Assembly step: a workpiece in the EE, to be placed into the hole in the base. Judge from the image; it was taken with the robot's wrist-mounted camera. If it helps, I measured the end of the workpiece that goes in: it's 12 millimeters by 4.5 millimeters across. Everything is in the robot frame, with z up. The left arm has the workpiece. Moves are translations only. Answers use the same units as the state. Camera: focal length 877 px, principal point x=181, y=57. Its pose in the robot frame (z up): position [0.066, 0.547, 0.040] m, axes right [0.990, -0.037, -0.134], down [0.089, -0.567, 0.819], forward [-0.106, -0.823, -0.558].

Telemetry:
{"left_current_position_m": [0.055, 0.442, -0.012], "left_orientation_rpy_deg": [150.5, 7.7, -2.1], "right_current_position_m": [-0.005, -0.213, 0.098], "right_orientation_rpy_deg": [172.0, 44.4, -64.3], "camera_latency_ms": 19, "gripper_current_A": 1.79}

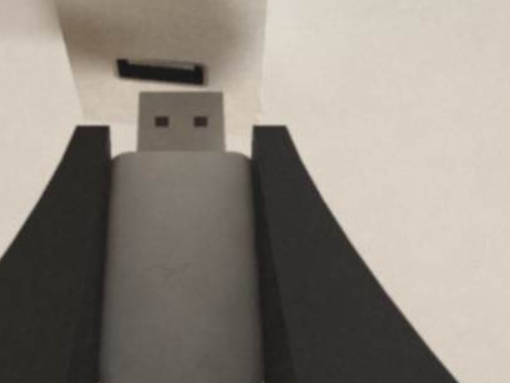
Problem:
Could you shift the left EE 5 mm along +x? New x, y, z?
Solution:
[0.060, 0.442, -0.012]
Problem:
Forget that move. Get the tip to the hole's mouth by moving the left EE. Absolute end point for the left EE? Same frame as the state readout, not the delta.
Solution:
[0.051, 0.443, -0.016]
